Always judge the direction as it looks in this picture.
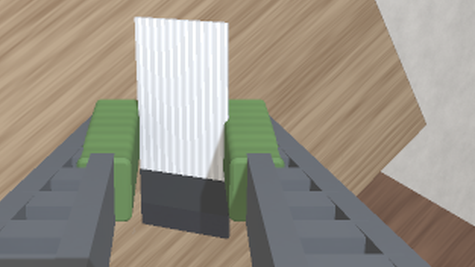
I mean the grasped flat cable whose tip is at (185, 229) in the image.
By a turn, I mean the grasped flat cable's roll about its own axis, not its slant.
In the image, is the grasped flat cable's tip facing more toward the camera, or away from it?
Away
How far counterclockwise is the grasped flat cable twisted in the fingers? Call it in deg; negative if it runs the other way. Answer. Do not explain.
-21.0
